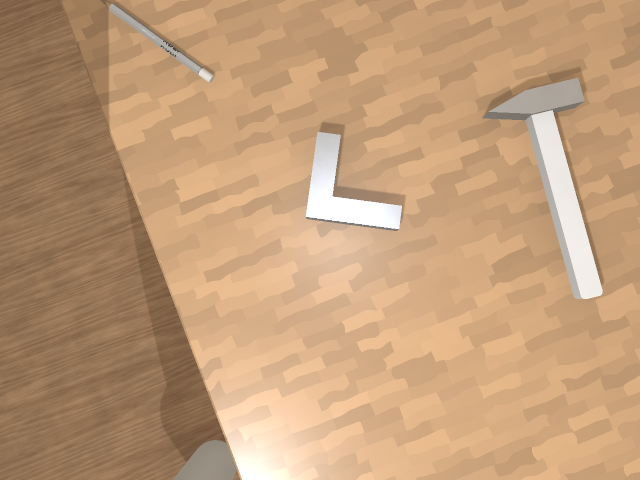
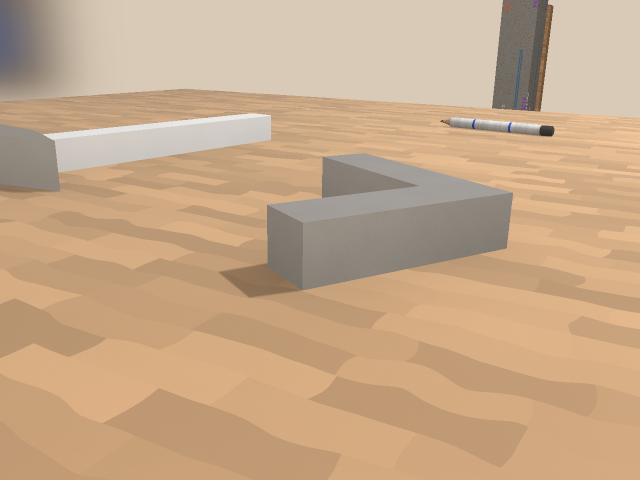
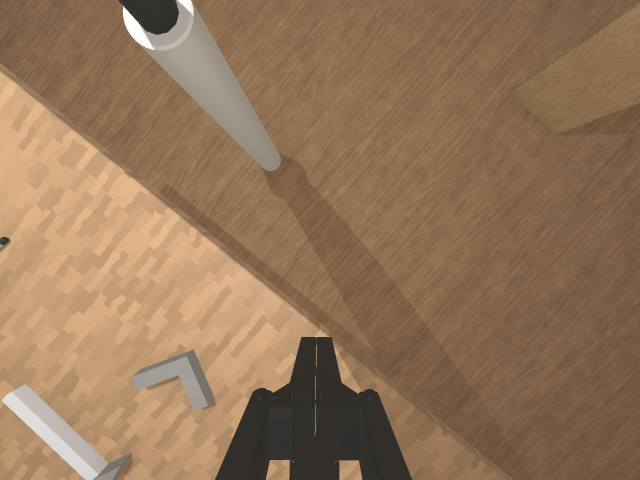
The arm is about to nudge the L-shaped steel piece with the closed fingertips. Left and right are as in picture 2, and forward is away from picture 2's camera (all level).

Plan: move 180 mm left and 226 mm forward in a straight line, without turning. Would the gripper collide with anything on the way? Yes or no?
No
